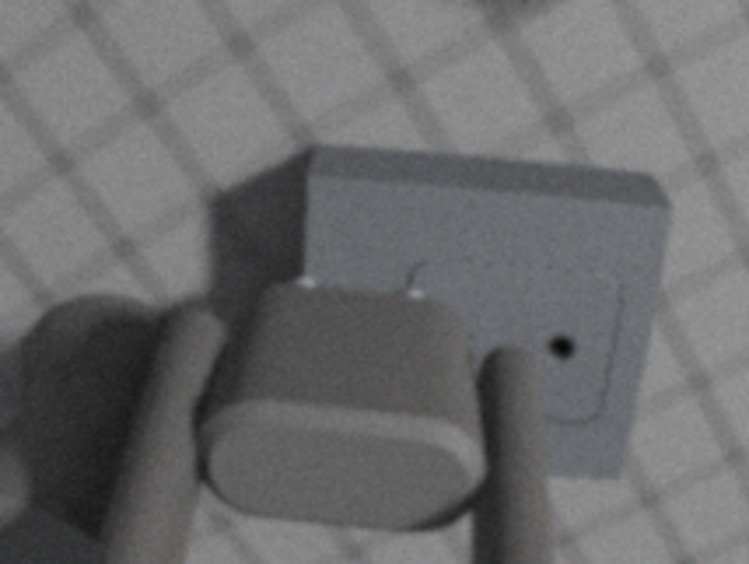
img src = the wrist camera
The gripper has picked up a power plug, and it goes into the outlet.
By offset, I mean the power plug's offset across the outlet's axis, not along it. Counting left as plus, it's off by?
26.9 mm

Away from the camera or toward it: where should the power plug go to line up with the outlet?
Away from it
